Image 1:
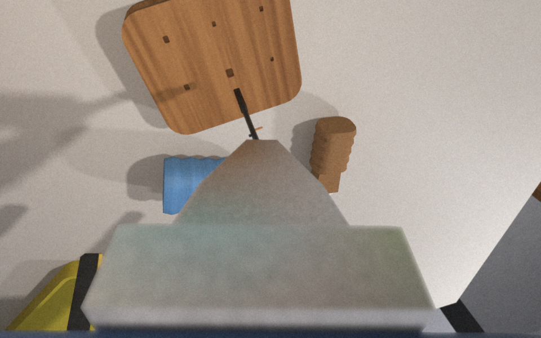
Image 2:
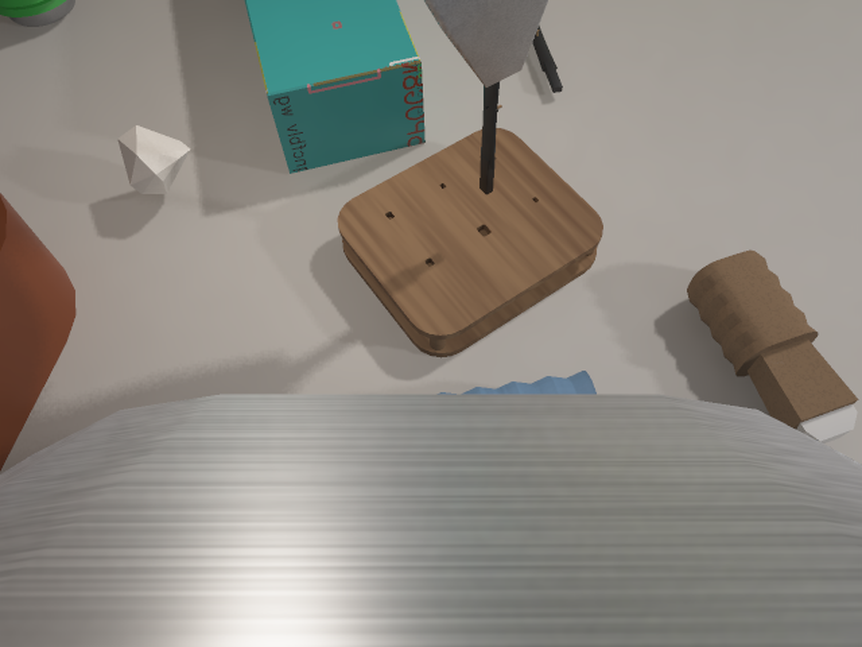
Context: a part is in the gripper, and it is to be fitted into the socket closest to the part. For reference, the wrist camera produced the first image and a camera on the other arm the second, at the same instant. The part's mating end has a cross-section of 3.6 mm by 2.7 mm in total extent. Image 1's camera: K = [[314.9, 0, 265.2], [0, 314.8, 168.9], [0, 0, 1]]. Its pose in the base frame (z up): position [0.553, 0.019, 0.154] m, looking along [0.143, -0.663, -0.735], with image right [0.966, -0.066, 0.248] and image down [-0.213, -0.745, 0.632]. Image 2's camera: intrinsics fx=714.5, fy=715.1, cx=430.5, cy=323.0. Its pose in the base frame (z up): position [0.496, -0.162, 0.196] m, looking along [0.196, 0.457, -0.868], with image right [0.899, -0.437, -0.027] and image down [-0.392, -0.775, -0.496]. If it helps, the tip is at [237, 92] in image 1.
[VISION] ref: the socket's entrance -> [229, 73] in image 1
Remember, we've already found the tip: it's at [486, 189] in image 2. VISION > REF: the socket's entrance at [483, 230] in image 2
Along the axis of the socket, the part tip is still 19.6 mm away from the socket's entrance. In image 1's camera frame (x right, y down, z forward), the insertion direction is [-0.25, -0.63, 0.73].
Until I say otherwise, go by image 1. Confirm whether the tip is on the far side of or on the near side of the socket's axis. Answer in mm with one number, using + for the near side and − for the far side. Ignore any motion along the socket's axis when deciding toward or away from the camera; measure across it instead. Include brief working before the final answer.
Image 1: tip at [237, 92], socket at [229, 73]
Image 2: tip at [486, 189], socket at [483, 230]
Let g be the gap along the axis, d the offset away from image 1's camera, and s the offset to the right in image 1
s ≈ 0.0 mm
In image 1 it looks 8.2 mm out along the axis: 0.42 g + 0.91 d = 8.2
In image 2 it looks 11.8 mm out along the axis: 0.61 g - 0.58 d + 0.55 s = 11.8
Solving: g = 19.4 mm, d = 0.1 mm
So: -0.1
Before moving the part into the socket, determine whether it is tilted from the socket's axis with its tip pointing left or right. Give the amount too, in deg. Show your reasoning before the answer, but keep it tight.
Tip at [237, 92]
30 mm back along its center line: [252, 130]
If it were straight, that would be at [252, 130]
The difference has a component of 0.3 px left
At about 2.86 px/mm, that's 0.3 / 2.86 = 0.1 mm
Its rear end leans asin(0.1 / 30) = 0° that way
So: 0 deg
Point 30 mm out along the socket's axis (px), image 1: [242, 104]
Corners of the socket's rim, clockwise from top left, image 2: [475, 228], [484, 223], [491, 232], [483, 237]
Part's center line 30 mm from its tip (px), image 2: [490, 112]
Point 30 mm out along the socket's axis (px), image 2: [487, 164]
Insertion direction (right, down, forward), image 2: [0.03, 0.50, 0.87]
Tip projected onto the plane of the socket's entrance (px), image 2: [483, 230]
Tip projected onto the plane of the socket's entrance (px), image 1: [229, 73]
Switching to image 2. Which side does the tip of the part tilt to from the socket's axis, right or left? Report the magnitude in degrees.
0 deg
